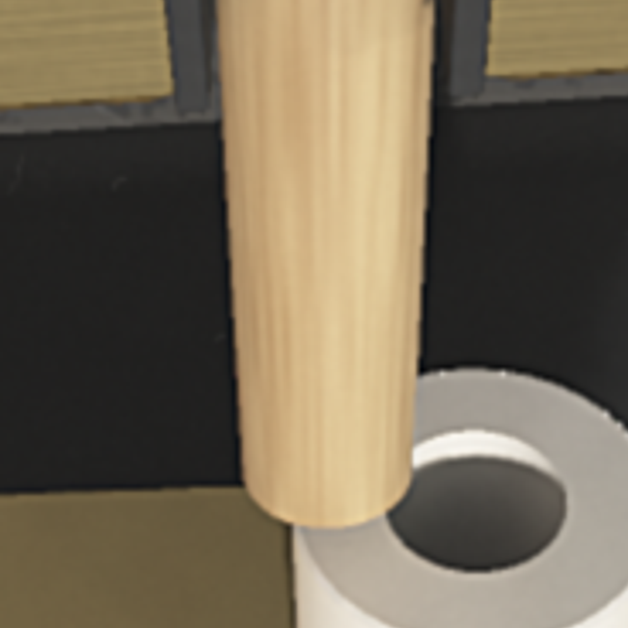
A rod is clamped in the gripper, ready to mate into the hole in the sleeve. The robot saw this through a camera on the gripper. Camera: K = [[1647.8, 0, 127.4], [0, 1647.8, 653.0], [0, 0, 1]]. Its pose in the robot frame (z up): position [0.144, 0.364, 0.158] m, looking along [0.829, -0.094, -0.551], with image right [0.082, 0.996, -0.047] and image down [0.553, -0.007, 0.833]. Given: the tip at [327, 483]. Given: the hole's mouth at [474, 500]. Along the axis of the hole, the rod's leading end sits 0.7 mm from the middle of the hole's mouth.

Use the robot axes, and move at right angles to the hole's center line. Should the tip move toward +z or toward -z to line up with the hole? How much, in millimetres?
1.3 mm +z

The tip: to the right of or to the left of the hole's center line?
Left

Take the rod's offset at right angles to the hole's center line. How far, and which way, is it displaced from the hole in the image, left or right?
9.5 mm left

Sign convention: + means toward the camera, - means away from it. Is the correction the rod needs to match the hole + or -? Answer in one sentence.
The correction is +.

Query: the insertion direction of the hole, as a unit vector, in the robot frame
[1.00, 0.03, 0.00]

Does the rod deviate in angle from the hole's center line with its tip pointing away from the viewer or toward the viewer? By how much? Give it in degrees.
7.3 degrees toward

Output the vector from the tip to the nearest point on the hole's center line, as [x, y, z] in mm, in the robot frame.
[-0.3, 9.4, 1.3]

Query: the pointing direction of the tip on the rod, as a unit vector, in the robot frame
[0.99, 0.02, 0.13]

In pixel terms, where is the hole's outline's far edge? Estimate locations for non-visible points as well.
[475, 432]

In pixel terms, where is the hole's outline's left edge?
[383, 498]

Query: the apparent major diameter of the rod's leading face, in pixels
126

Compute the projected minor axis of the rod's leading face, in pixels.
86

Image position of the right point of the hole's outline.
[567, 502]

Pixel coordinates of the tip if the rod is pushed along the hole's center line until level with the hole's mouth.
[327, 489]
